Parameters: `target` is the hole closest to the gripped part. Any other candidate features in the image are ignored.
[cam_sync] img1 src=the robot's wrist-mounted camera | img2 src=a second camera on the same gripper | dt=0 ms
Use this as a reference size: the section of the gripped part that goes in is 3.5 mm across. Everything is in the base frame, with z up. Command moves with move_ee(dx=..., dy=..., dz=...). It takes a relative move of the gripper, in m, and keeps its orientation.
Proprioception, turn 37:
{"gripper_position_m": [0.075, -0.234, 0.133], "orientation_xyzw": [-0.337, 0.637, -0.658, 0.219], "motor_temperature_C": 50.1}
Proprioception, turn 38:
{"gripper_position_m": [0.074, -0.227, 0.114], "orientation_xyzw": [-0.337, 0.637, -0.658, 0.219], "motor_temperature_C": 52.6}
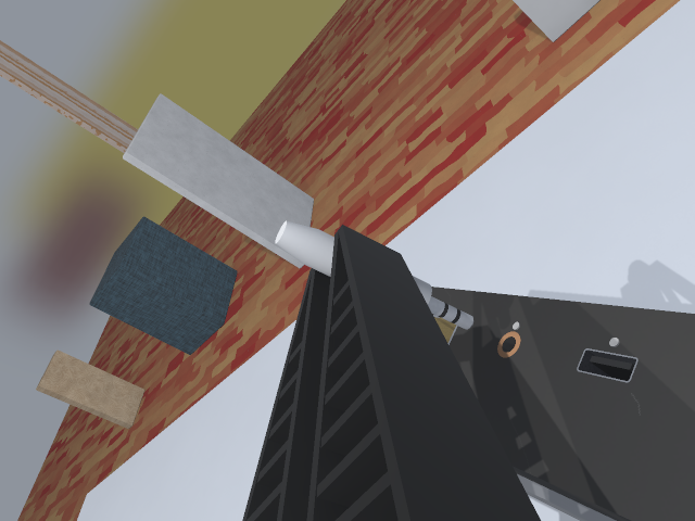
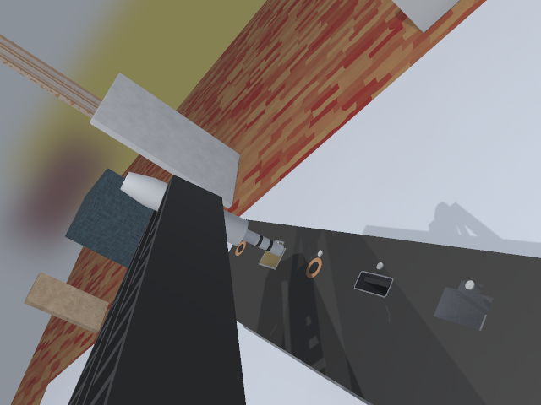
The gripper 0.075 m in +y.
move_ee(dx=0.000, dy=0.075, dz=0.000)
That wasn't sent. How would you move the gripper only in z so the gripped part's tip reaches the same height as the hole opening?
move_ee(dx=0.000, dy=0.000, dz=-0.011)
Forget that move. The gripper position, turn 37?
[0.075, -0.234, 0.133]
